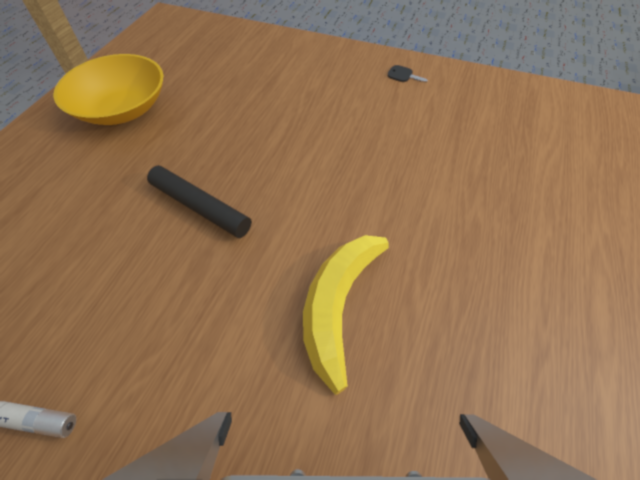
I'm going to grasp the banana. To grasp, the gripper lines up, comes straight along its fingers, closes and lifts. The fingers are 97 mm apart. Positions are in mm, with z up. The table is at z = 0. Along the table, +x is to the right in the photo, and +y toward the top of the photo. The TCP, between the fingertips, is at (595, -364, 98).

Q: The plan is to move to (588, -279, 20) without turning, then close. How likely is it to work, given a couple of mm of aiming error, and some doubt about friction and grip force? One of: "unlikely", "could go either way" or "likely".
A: could go either way

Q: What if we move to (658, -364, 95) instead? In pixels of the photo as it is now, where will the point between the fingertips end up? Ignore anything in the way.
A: (491, 419)

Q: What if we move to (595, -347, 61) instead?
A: (340, 397)

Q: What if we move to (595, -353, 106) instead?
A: (347, 386)

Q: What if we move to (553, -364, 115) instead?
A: (241, 409)
